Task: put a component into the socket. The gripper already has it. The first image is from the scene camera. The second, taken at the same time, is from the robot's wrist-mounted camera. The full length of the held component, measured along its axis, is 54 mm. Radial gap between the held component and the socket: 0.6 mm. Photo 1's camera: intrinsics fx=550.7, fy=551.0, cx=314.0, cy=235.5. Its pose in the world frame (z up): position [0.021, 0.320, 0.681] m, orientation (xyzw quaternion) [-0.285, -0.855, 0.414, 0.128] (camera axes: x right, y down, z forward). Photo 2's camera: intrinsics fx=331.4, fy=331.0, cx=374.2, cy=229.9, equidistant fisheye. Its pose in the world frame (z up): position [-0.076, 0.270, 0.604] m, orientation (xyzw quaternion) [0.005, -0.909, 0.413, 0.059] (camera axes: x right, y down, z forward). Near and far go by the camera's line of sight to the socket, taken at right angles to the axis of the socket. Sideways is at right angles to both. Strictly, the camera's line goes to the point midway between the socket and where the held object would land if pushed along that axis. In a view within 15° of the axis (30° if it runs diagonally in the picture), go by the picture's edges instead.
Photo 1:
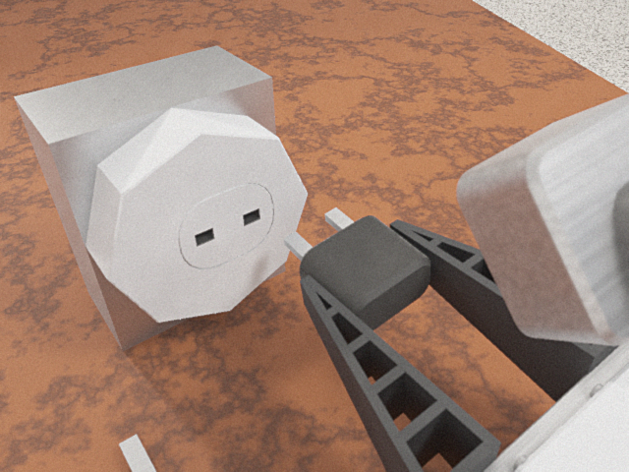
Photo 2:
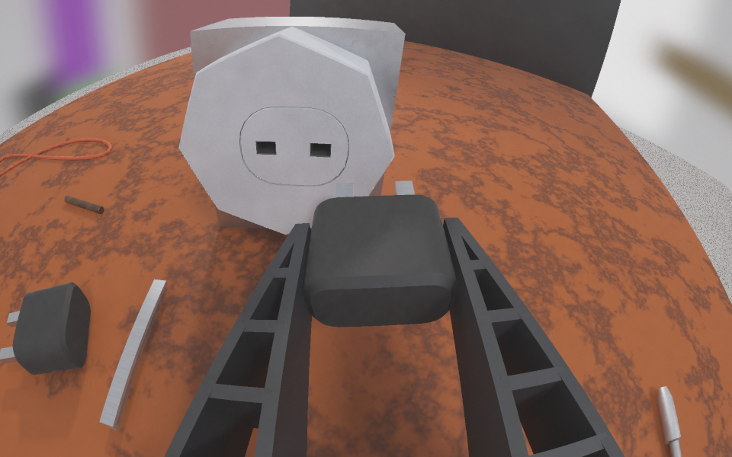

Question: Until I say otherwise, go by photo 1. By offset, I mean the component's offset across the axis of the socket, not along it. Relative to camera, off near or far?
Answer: Far

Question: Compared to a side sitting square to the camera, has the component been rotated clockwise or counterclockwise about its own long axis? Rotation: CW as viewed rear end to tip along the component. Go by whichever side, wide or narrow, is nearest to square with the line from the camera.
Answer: Clockwise

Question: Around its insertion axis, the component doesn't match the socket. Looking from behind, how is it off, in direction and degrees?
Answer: Counter-clockwise by 8°

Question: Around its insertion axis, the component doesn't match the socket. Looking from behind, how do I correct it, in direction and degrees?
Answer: Clockwise by 8°

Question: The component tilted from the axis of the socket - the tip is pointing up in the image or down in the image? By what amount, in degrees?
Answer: 2° up

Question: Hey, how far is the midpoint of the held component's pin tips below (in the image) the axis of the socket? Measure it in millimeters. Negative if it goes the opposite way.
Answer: -23.4

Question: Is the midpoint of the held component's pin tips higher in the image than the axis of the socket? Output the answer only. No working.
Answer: Yes

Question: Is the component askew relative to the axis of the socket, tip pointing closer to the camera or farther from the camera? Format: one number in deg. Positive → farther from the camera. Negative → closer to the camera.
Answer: -3
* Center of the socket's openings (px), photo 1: x=228, y=227
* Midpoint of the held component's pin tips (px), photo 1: x=310, y=225
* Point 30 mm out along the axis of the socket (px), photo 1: x=267, y=265
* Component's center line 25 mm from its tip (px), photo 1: x=346, y=257
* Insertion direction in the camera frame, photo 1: [-0.59, -0.49, 0.64]
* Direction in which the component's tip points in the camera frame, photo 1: [-0.59, -0.53, 0.60]
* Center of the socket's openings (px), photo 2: x=292, y=148
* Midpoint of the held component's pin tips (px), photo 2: x=374, y=185
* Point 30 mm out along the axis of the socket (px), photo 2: x=277, y=191
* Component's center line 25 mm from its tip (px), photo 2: x=377, y=231
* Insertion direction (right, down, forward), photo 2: [-0.04, -0.66, 0.75]
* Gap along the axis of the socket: 11.7 mm
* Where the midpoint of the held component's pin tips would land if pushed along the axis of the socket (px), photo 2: x=373, y=169
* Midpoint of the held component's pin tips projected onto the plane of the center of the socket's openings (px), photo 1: x=294, y=212
